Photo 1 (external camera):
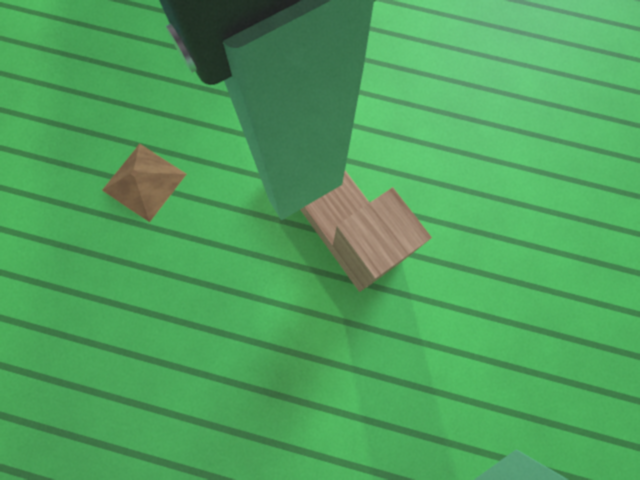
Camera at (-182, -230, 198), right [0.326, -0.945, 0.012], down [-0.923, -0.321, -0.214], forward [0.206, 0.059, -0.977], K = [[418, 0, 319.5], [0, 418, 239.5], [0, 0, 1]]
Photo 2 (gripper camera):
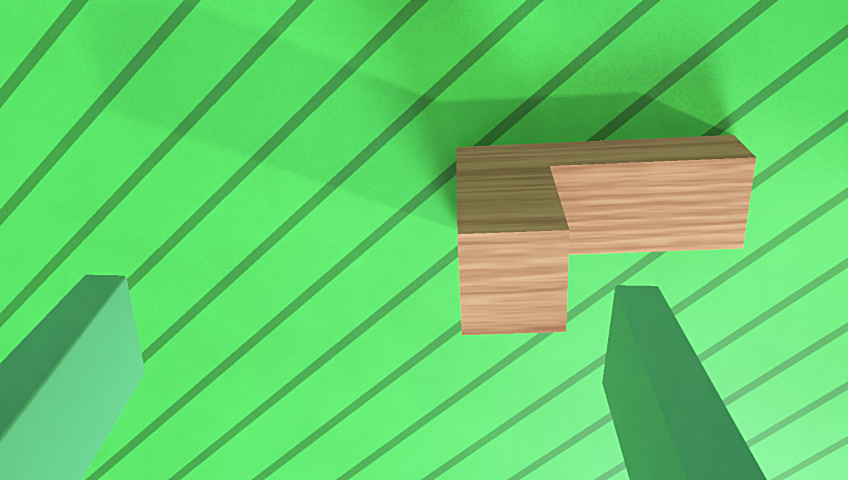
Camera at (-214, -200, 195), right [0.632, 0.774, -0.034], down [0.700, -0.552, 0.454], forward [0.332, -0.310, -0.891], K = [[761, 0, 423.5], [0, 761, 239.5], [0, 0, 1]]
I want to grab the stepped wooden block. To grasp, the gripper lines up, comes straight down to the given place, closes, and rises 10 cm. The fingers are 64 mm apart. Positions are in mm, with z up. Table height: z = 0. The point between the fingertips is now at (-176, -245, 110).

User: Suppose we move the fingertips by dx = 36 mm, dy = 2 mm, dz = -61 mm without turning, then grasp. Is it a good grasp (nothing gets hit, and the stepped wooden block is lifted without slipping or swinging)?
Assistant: Yes.
